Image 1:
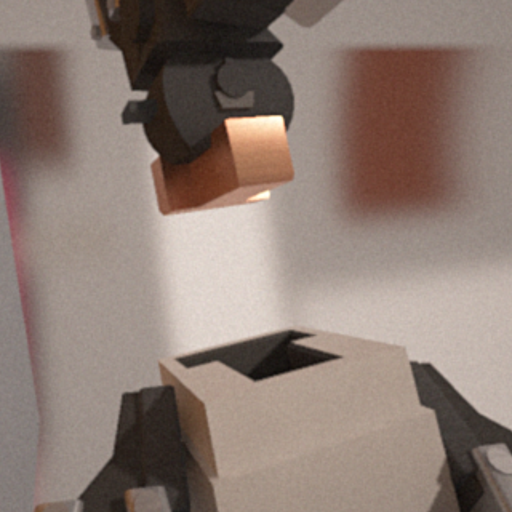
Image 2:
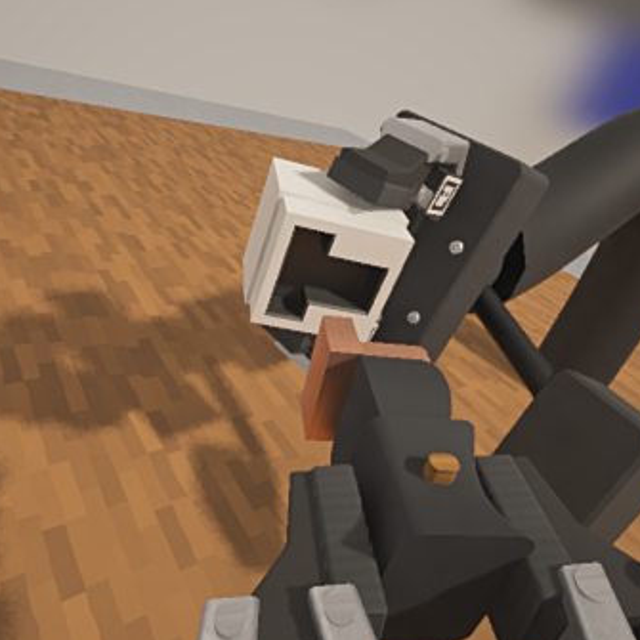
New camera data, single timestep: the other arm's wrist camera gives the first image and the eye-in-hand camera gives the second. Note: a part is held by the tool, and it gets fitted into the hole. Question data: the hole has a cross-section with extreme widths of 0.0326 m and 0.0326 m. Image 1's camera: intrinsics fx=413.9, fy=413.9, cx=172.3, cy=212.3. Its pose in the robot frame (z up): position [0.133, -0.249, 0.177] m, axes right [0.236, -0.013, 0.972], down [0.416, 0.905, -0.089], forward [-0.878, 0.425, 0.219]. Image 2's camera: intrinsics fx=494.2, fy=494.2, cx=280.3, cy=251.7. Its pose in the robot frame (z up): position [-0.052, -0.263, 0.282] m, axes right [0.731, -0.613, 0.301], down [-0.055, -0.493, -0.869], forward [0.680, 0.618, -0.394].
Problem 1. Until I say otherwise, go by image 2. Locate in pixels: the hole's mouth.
(329, 282)
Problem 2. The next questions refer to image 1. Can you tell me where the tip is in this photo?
(235, 198)
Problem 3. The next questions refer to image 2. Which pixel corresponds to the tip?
(363, 361)
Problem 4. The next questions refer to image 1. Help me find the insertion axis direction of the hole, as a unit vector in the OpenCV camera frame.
[0.18, 0.98, -0.12]
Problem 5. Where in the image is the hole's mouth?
(262, 354)
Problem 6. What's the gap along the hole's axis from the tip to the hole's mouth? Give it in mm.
36 mm
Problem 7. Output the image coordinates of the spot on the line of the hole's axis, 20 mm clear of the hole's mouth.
(244, 268)
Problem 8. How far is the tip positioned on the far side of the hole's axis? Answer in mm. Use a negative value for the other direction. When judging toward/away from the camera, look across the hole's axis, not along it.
-2
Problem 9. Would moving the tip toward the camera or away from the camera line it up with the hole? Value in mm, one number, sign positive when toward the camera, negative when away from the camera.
-2
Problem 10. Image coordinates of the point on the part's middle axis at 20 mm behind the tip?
(218, 118)
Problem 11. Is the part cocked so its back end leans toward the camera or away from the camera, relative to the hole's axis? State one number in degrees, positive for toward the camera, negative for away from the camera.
0
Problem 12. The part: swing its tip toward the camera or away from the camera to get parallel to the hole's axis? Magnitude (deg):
0 degrees
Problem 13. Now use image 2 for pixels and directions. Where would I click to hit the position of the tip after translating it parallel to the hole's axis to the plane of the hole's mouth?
(337, 283)
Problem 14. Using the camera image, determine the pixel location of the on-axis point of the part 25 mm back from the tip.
(388, 441)
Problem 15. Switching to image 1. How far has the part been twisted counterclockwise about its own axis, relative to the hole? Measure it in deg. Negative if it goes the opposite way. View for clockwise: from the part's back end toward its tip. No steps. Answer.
7
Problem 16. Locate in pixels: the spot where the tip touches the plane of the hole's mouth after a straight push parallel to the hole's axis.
(268, 355)
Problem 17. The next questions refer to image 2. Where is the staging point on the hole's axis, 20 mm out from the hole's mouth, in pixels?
(341, 321)
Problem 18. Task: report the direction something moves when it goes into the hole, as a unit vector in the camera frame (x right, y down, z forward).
[-0.08, -0.50, 0.86]
